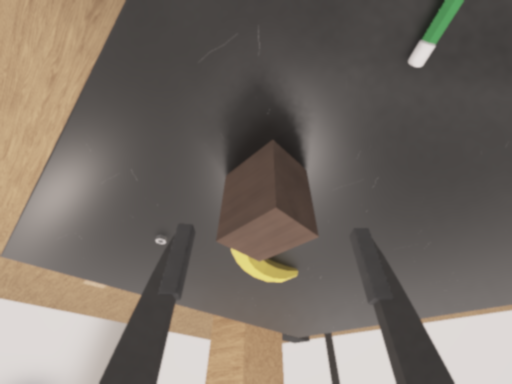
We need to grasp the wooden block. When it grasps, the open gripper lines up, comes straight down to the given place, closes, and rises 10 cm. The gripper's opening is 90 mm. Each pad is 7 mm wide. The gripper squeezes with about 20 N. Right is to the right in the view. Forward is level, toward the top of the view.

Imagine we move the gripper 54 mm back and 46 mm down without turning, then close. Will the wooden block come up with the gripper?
Yes.
